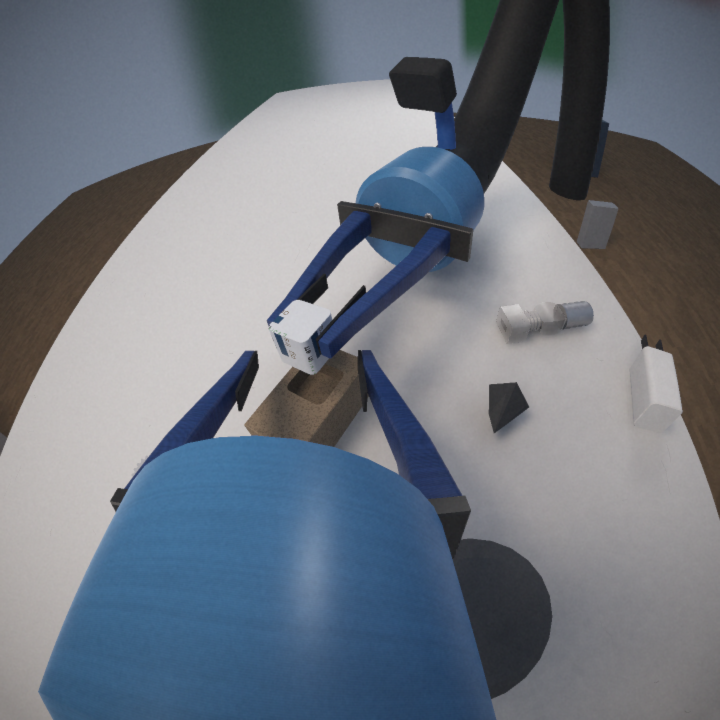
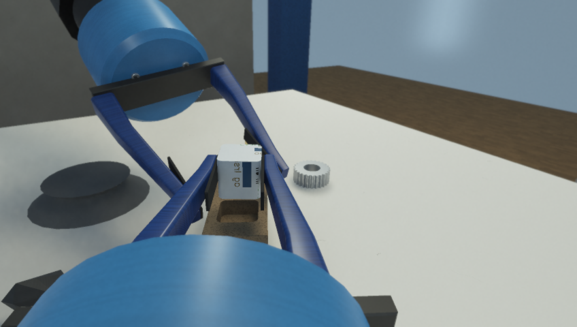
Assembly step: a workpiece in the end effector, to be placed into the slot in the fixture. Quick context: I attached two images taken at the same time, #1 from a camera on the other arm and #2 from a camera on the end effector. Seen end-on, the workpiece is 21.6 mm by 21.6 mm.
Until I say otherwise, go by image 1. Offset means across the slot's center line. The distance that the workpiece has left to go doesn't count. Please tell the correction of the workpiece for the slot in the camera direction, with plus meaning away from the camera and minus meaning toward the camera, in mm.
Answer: -4 mm
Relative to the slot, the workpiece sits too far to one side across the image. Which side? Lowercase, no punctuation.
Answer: right
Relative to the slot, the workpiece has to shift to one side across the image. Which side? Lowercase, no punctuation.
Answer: left
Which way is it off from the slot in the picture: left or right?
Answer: Right
